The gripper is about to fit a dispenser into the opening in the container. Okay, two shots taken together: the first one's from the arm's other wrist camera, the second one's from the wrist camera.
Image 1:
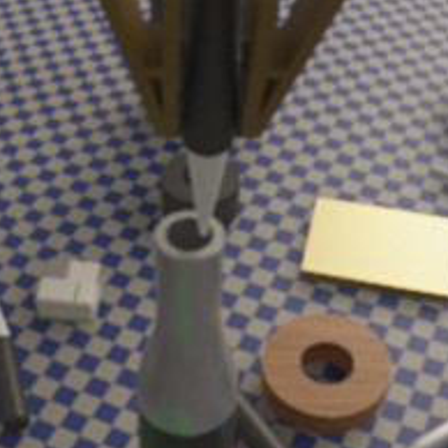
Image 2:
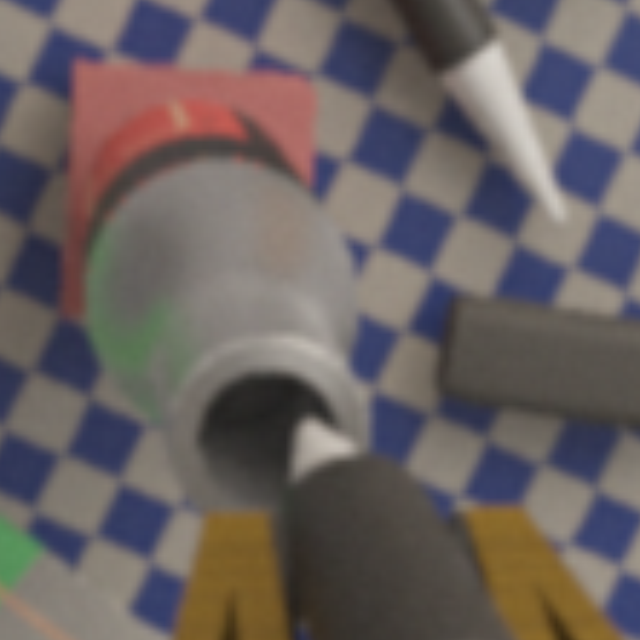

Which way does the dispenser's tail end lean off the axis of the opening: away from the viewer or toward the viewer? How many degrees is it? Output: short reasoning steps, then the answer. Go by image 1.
Tip at [203, 232]
50 mm back along its center line: [211, 50]
If it were straight, that would be at [208, 50]
The difference has a component of 0.0 px toward the viewer
At about 2.8 px/mm, that's 0.0 / 2.8 = 0.0 mm
Its tail end leans asin(0.0 / 50) = 0° that way
=> 0°
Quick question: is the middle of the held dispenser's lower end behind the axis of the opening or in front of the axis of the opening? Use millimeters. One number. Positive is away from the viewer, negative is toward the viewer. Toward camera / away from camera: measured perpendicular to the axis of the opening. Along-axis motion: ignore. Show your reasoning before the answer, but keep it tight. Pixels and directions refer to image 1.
Image 1: tip at [203, 232], opening at [189, 234]
Image 2: tip at [309, 433], opening at [268, 438]
Let g be the gap along the axis, d the offset away from image 1's camera, and s the offset to the right in image 1
s ≈ 3.2 mm
In image 1 it looks 0.4 mm out along the axis: 0.71 g + 0.7 d - 0.01 s = 0.4
In image 2 it looks 0.7 mm out along the axis: 0.25 g - 0.9 d + 0.34 s = 0.7
Solving: g = 0.1 mm, d = 0.5 mm
=> 0.5
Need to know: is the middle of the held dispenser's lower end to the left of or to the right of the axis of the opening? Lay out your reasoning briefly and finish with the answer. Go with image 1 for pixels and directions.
Tip at [203, 232], opening at [189, 234]
Gap along the axis ≈ 0.2 mm
Pushed straight in, it lands at [203, 233]
Its miss has a component of 14.1 px to the right
Scale that way ≈ 4.36 px/mm
Offset = 14.1 / 4.36 = 3.2 mm
=> right
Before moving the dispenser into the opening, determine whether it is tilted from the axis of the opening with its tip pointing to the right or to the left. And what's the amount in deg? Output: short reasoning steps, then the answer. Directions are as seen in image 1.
Tip at [203, 232]
50 mm back along its center line: [211, 50]
If it were straight, that would be at [208, 50]
The difference has a component of 3.6 px to the right
At about 5.09 px/mm, that's 3.6 / 5.09 = 0.7 mm
Its tail end leans asin(0.7 / 50) = 1° that way, so its tip points to the left
=> left, 1°
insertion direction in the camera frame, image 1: [0.01, 0.77, 0.64]
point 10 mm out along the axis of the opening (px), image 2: [279, 470]
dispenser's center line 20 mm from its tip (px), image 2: [341, 501]
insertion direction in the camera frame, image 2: [0.01, -0.08, 1.00]
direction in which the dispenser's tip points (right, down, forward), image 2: [0.00, -0.08, 1.00]
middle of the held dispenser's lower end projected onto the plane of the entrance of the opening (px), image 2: [309, 433]
